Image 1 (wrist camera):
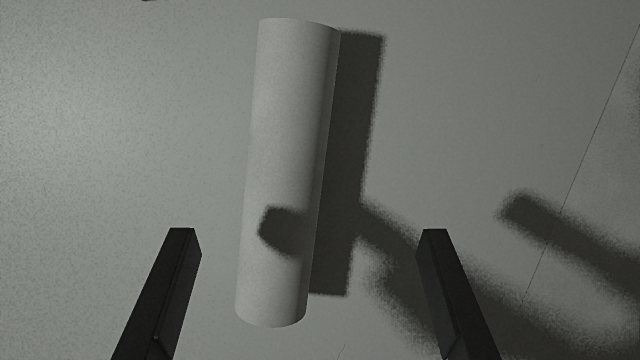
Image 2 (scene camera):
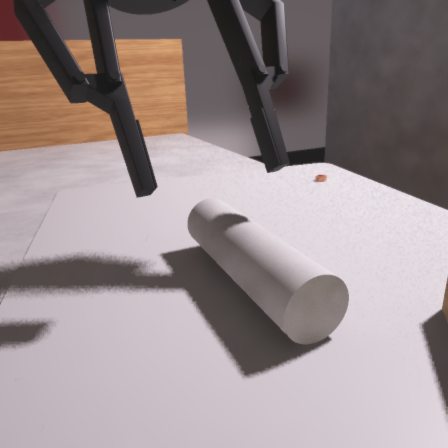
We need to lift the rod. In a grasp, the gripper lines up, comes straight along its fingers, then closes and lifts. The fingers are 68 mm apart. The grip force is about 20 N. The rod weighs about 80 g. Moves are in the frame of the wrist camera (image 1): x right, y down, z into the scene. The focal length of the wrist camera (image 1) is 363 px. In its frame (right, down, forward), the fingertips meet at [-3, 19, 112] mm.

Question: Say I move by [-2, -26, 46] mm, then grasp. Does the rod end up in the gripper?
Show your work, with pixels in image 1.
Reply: Open fingertips: [228, 162] and [384, 163]
Their height above the table: 6 mm
Way in: clear.
The fingers overlap it by 33 mm from their tips.
Width at the pads: 31 mm
Once gripped, the pads press on it head-on.
Weight: about 80 g
Center of mass: [284, 178]
The pads can hold that.
Answer: Yes.
